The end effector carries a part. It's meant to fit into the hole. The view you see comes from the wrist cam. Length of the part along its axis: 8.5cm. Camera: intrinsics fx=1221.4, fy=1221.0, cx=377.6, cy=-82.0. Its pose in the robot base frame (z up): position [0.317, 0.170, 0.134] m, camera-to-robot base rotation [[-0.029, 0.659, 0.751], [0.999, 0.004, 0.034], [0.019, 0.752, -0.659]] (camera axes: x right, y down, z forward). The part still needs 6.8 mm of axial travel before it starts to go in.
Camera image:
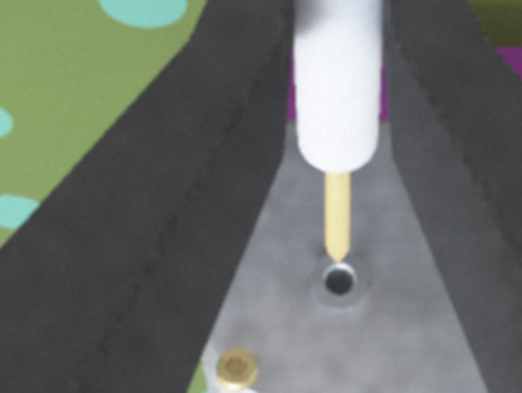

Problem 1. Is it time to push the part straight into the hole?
Yes. It's lined up and straight, so guide it straight in.
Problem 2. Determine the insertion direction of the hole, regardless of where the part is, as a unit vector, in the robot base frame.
[1.00, 0.00, 0.00]
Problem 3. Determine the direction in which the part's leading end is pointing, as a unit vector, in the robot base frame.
[1.00, 0.00, 0.00]
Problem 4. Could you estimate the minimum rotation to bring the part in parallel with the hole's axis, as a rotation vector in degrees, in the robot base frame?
[0, 0, 0]
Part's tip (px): (337, 261)
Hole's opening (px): (339, 279)
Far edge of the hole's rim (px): (339, 266)
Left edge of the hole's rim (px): (325, 279)
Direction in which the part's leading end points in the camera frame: [-0.03, 0.66, 0.75]
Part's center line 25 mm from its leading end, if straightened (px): (338, 167)
